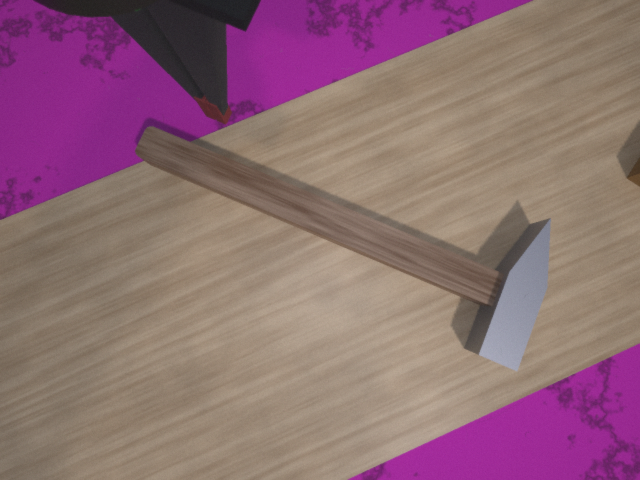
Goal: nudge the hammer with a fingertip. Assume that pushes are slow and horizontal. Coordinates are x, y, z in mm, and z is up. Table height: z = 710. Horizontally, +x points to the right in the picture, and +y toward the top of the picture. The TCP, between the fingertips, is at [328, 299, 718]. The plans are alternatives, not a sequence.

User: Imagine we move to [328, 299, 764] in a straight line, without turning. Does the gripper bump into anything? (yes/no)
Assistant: no

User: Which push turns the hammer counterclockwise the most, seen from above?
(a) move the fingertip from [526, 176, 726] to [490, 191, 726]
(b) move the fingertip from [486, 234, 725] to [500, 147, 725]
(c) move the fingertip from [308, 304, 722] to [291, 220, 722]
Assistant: (c)

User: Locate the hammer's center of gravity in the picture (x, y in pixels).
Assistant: [480, 289]

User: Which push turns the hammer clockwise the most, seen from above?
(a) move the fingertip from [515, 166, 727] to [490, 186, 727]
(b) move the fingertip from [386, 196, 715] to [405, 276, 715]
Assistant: (b)

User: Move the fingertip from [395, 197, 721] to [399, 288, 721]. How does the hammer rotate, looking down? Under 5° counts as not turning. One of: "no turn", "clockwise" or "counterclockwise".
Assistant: clockwise

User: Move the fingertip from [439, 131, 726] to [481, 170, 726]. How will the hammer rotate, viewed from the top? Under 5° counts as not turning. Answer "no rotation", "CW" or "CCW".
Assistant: CCW

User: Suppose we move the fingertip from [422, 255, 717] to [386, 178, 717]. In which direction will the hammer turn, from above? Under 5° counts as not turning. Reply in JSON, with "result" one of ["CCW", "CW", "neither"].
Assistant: {"result": "CCW"}
